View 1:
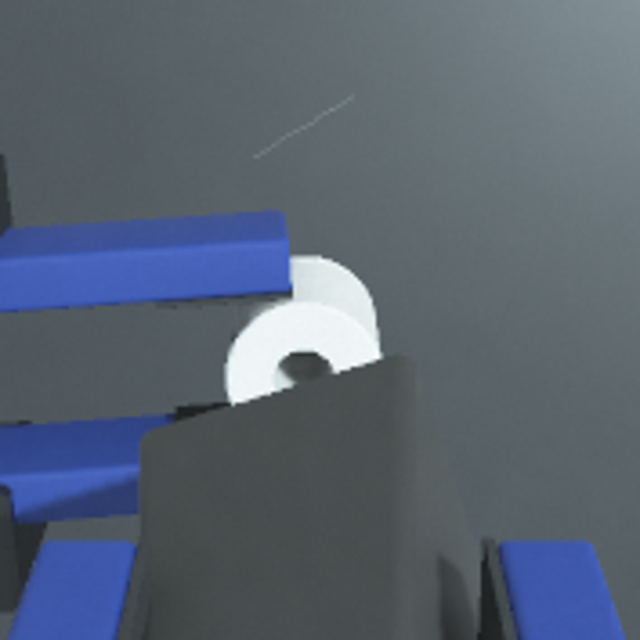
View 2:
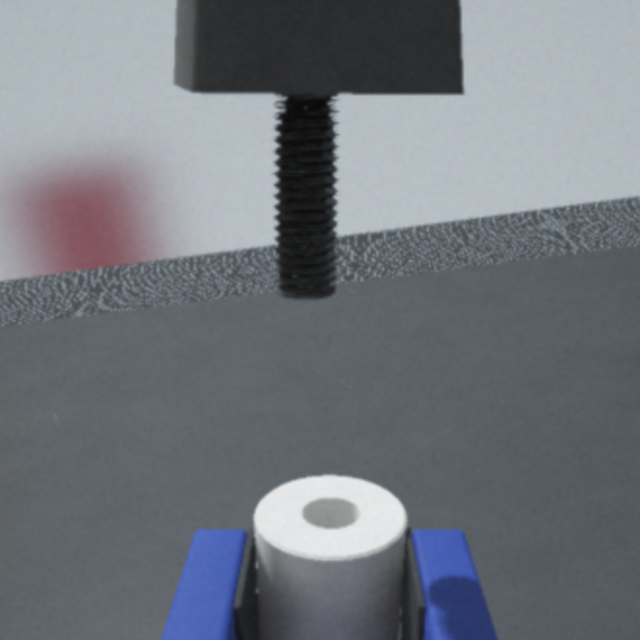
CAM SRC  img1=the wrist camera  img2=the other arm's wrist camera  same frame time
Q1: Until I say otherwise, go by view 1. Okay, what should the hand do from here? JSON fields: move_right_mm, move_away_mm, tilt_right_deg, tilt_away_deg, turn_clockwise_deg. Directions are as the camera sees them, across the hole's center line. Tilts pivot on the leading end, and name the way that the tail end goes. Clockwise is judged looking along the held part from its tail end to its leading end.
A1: {"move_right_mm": -1.7, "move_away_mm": 3.8, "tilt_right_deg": 0, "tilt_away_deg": 0, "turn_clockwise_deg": 0}
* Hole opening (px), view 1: (304, 379)
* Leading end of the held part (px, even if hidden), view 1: (317, 435)
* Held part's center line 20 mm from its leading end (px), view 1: (317, 505)
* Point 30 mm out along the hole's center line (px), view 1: (301, 461)
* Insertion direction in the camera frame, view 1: [-0.02, -0.27, 0.96]
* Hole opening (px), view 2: (330, 512)
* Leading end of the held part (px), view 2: (305, 291)
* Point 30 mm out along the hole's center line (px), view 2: (334, 308)
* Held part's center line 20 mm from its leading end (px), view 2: (306, 123)
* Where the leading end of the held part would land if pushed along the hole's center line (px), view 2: (305, 504)
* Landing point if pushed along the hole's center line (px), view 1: (317, 352)
